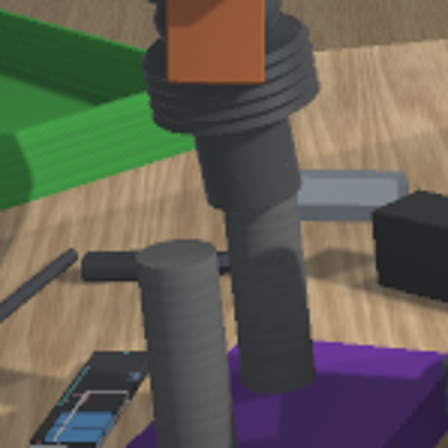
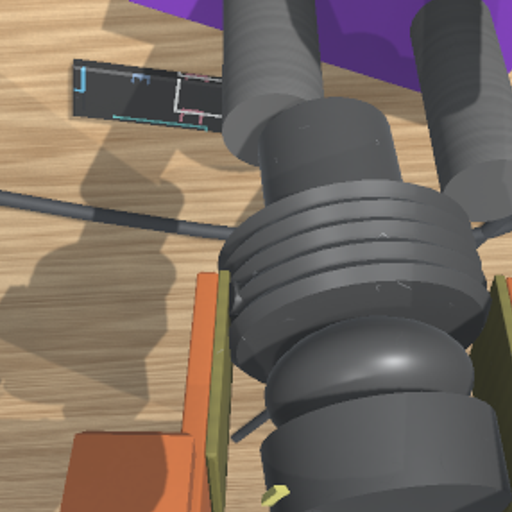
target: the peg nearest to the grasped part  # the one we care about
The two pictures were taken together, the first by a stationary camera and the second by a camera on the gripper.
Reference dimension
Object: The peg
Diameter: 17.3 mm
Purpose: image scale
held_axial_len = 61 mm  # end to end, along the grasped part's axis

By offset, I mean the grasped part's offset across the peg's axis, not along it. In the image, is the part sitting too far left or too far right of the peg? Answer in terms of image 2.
Right
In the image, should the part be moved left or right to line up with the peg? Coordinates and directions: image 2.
Left
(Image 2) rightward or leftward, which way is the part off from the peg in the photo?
rightward
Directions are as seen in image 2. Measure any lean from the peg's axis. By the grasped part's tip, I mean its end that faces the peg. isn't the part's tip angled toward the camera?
yes
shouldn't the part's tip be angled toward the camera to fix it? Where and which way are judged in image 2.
no
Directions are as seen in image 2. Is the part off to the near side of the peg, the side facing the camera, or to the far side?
far
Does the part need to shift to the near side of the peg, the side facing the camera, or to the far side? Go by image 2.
near
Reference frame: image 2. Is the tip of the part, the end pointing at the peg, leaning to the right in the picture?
No
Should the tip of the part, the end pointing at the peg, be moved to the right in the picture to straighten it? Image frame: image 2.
Yes
